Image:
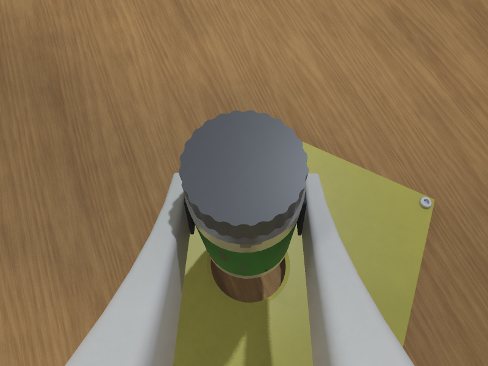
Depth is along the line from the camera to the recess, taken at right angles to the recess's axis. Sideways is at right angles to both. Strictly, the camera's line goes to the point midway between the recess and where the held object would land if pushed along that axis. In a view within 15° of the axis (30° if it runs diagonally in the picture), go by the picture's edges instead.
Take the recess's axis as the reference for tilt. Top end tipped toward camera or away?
toward
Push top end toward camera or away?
away
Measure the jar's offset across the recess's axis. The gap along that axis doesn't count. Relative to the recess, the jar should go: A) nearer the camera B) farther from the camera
A
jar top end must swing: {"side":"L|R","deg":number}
{"side":"R","deg":6}
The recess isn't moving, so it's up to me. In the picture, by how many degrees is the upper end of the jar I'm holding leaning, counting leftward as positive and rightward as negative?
6°
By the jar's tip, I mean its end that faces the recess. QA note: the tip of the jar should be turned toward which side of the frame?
Left
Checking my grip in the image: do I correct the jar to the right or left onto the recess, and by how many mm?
Right, 5.3 mm
